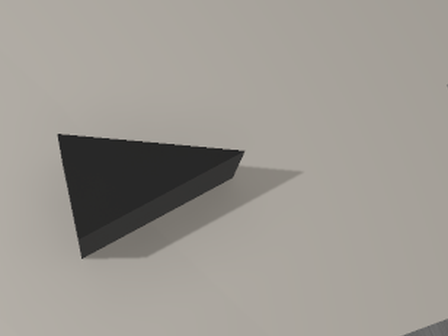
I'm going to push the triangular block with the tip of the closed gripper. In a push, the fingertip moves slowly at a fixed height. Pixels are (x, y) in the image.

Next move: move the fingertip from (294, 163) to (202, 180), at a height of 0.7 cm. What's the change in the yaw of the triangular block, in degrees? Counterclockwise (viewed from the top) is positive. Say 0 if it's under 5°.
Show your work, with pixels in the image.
In the image, it goes mostly left.
The center of mass is at (126, 187). Projected to the push's height, it's at (126, 195).
The push's line passes through the center of mass.
Pushing left, through the center of mass, slides it with almost no turn.
Answer: 0
